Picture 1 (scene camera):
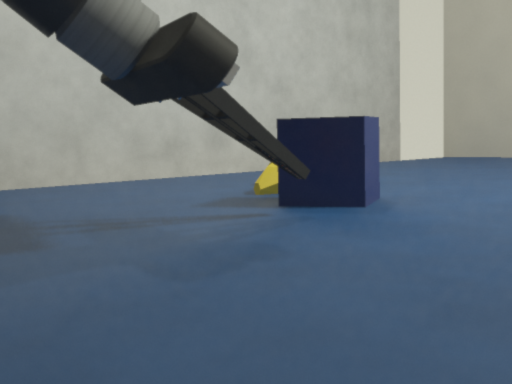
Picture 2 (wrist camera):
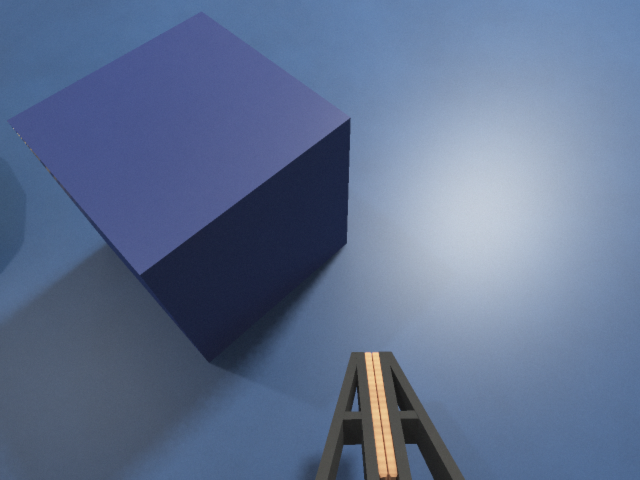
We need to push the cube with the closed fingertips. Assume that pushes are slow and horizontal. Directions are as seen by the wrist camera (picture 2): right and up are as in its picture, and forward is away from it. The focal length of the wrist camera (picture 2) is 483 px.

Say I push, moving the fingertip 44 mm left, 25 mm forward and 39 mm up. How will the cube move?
It slides along with almost no turn.

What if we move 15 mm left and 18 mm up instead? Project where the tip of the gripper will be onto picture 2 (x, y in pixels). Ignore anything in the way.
(314, 294)

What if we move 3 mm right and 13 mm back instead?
(390, 376)

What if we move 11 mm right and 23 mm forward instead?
(398, 344)

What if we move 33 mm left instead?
(250, 362)

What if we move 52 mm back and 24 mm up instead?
(405, 294)
